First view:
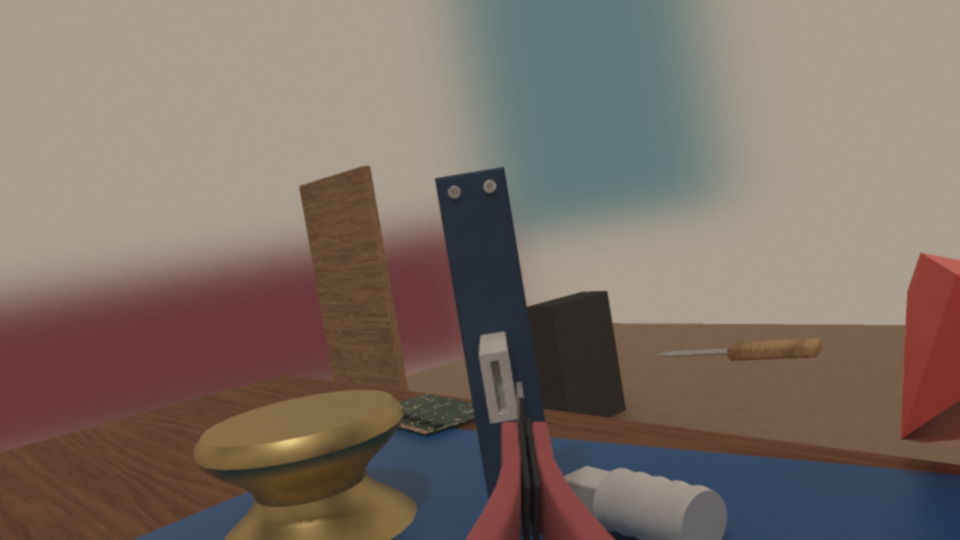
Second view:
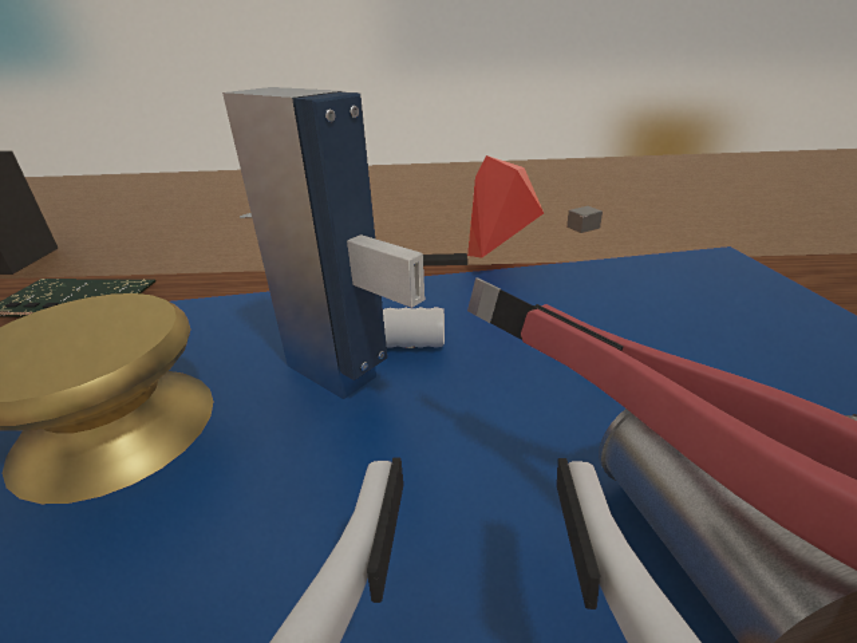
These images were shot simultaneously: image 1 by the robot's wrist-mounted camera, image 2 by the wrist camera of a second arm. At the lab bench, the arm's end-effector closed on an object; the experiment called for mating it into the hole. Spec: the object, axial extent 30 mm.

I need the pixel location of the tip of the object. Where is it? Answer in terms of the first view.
(518, 406)
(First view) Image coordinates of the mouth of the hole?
(498, 387)
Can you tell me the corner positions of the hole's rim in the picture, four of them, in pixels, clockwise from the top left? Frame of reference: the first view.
(490, 362), (498, 361), (507, 411), (498, 413)
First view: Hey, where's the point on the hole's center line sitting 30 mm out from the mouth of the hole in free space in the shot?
(500, 415)
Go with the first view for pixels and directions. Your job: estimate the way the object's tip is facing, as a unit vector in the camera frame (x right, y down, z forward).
[0.00, -0.21, 0.98]
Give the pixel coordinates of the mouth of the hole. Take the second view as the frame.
(417, 281)
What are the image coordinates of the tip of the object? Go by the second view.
(472, 294)
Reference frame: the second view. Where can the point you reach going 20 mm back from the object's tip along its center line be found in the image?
(520, 319)
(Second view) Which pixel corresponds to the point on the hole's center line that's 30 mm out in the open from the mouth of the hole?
(484, 304)
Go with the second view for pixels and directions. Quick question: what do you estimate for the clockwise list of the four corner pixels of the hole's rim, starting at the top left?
(414, 264), (418, 262), (420, 296), (416, 299)
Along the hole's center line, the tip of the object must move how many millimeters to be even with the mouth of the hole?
21.7 mm
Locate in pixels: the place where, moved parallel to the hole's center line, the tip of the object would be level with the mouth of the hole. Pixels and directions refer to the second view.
(425, 278)
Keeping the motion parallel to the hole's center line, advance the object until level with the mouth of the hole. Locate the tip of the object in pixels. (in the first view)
(515, 387)
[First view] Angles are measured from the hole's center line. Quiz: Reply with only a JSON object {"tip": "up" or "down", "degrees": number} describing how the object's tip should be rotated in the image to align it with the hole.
{"tip": "down", "degrees": 9}
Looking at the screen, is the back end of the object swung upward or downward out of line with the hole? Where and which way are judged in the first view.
downward
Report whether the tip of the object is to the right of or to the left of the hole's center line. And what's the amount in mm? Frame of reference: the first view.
right, 4.7 mm
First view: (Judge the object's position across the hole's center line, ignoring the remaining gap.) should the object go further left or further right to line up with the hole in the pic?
further left
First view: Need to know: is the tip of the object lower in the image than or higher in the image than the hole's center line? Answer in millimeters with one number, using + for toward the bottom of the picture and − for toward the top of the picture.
0.1
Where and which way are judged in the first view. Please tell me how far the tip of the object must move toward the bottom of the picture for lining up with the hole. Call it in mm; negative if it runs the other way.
-0.1
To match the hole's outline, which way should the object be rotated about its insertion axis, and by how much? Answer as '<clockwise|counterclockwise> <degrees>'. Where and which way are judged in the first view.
counterclockwise 9
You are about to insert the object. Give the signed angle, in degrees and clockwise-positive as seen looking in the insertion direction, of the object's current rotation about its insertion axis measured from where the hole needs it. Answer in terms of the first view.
+9°
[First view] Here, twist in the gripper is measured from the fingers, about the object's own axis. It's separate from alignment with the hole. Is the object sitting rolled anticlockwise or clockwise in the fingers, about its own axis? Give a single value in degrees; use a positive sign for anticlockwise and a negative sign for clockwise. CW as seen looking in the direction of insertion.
0
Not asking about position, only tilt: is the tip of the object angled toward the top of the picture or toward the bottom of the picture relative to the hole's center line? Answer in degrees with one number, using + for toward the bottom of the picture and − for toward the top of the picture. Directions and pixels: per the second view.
-8
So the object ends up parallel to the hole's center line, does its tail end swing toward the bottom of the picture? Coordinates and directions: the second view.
no
